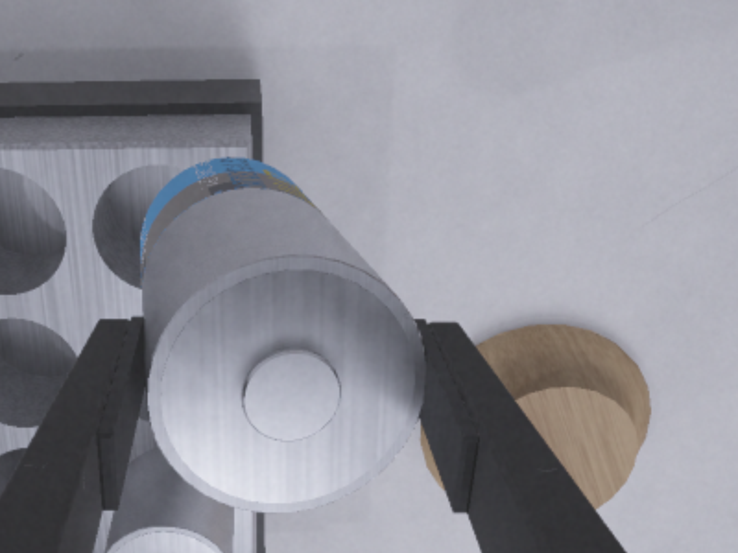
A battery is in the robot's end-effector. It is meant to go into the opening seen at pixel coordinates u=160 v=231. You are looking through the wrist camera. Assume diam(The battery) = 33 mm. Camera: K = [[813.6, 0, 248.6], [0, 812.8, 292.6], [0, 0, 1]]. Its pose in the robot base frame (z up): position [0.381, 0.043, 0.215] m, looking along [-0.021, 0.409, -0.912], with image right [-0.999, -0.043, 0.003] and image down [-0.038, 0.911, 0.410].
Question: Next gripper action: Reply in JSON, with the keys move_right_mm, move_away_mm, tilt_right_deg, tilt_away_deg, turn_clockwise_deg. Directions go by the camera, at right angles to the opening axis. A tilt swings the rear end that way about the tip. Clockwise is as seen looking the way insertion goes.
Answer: {"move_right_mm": -14.9, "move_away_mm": 17.4, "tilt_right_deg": -7, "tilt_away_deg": 6, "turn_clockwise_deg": 0}
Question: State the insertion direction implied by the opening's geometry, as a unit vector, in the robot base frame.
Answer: [0.00, 0.00, -1.00]
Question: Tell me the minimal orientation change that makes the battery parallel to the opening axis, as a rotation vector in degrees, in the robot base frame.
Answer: [-5, 7, 0]
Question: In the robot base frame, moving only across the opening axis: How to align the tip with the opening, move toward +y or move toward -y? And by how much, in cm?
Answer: 1.5 cm +y
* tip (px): (230, 245)
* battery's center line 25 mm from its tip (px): (248, 289)
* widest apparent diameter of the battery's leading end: 178 px
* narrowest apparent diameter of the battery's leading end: 169 px
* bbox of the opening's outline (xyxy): [92, 165, 228, 292]
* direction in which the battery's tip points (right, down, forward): [-0.14, -0.33, 0.93]
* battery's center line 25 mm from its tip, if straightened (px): (227, 302)
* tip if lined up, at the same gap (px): (137, 314)
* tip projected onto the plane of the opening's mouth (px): (233, 174)
